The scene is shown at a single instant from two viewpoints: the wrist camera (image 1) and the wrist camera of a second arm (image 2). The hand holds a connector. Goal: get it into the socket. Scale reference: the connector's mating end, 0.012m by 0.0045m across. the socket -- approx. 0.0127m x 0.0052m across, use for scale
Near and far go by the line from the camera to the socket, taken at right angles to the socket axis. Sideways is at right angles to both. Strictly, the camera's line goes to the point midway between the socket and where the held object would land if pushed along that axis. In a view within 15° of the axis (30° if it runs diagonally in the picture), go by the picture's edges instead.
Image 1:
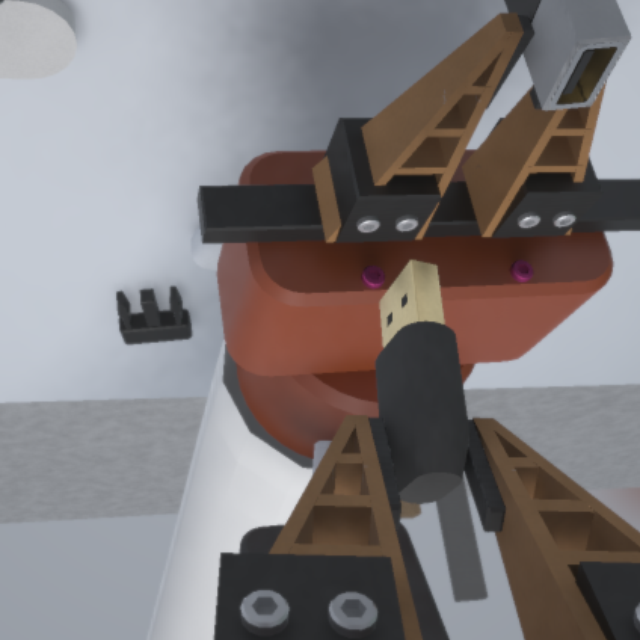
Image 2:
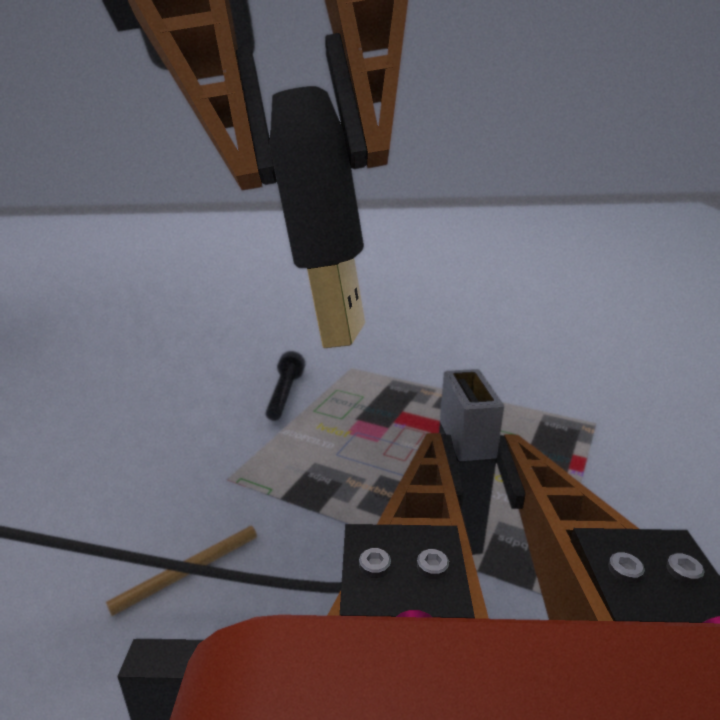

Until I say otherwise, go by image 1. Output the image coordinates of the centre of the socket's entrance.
(585, 76)
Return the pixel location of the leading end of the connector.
(407, 283)
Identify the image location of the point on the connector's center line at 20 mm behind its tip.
(419, 394)
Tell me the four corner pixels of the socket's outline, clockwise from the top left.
(584, 49), (618, 46), (586, 102), (554, 105)
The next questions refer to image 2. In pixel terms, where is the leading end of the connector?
(345, 335)
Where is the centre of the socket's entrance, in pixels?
(472, 386)
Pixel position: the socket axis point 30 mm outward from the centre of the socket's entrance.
(488, 245)
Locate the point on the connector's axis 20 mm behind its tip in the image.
(321, 203)
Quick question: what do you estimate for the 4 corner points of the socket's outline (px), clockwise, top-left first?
(452, 373), (475, 371), (495, 401), (470, 403)
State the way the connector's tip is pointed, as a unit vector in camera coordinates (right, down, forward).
[0.17, 0.94, 0.30]
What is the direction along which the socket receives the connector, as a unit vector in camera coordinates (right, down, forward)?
[0.00, 0.89, 0.45]
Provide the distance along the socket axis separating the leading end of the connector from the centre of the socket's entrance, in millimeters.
22
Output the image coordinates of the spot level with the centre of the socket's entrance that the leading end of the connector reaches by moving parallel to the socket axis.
(346, 452)
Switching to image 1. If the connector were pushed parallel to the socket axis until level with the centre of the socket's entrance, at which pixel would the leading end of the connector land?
(380, 168)
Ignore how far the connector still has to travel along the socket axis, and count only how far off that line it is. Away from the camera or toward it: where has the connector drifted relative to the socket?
Away from it
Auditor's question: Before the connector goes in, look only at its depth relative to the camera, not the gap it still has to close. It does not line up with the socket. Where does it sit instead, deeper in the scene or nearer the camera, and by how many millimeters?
Deeper in the scene, 6 mm
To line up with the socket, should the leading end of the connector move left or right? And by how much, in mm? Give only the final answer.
34 mm right
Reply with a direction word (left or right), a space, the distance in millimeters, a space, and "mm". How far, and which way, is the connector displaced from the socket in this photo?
left 34 mm
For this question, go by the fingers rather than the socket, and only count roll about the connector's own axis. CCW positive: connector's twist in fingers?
-17°
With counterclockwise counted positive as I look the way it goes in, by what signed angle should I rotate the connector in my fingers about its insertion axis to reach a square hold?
17°
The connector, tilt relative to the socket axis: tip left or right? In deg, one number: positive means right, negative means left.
4
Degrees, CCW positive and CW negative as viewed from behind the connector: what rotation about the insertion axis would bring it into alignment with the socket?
17°
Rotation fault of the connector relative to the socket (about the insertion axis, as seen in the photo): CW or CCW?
CW
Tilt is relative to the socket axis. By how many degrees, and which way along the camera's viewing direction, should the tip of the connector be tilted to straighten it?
13° toward the camera
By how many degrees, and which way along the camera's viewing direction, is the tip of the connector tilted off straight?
13° away from the camera
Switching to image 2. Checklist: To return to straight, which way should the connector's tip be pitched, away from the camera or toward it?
The tip should be pitched 8° away from the camera.
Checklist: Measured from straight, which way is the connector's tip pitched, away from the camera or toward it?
The tip is pitched 8° toward the camera.
